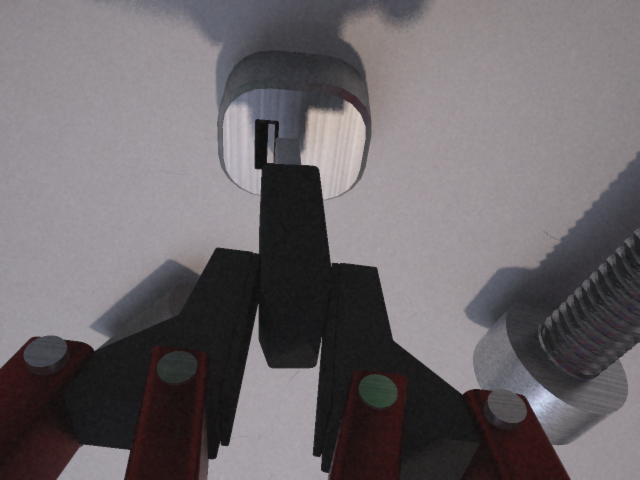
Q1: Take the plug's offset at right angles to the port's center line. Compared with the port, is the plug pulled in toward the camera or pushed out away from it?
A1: Pulled in

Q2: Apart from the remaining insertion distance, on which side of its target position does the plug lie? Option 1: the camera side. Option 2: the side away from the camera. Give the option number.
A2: 1

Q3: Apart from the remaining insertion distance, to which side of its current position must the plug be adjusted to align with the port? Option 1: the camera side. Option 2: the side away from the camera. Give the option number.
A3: 2

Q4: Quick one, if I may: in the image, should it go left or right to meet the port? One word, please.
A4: left

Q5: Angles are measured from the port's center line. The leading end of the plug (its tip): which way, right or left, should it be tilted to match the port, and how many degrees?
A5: Right, 5°

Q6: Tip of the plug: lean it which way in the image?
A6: Right

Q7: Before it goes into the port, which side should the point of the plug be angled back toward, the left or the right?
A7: It should be angled back toward the right.
